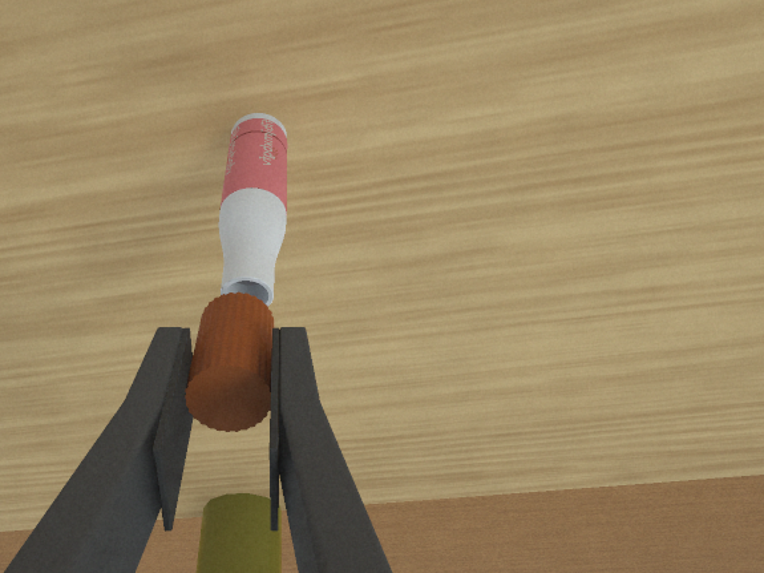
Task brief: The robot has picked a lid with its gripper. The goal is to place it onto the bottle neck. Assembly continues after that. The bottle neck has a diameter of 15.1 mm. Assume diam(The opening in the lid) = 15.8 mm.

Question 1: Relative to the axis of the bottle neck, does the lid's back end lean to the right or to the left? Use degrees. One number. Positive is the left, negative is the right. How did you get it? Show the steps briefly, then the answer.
Leading end at (237, 323)
20 mm back along its center line: (232, 371)
If it were straight, that would be at (232, 385)
The difference has a component of 1.3 px to the left
At about 4.13 px/mm, that's 1.3 / 4.13 = 0.3 mm
Its back end leans asin(0.3 / 20) = 1° that way, so its leading end points to the right
=> 1
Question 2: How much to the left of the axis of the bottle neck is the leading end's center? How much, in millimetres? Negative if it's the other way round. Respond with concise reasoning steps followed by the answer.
Leading end at (237, 323), bottle neck at (246, 296)
Gap along the axis ≈ 9.5 mm
Pushed straight on, it lands at (240, 297)
Its miss has a component of 6.8 px to the left
Scale that way ≈ 3.55 px/mm
Offset = 6.8 / 3.55 = 1.9 mm
=> 1.9
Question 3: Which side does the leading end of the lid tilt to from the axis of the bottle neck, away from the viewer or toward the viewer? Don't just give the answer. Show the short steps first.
Leading end at (237, 323)
20 mm back along its center line: (232, 371)
If it were straight, that would be at (232, 385)
The difference has a component of 12.0 px toward the viewer
At about 2.42 px/mm, that's 12.0 / 2.42 = 5.0 mm
Its back end leans asin(5.0 / 20) = 14° that way, so its leading end points away from the viewer
=> Away
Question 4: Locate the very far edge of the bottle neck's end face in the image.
(245, 313)
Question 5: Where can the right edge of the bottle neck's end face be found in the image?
(273, 298)
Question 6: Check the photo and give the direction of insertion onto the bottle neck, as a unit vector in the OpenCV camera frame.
[0.01, -0.68, 0.74]
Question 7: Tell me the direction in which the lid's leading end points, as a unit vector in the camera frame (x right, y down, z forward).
[0.00, -0.47, 0.88]
